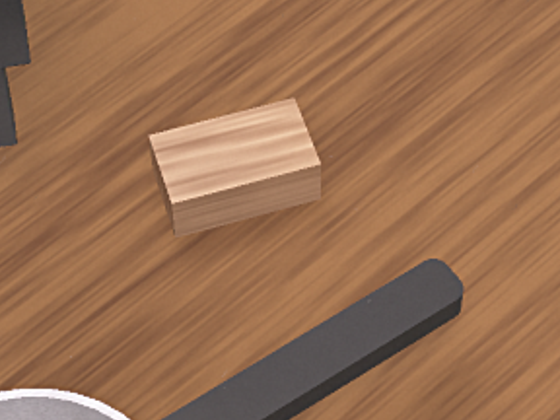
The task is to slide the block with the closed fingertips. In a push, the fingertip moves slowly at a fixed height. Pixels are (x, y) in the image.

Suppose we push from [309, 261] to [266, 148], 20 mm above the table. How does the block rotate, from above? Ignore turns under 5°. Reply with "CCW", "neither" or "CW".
CCW
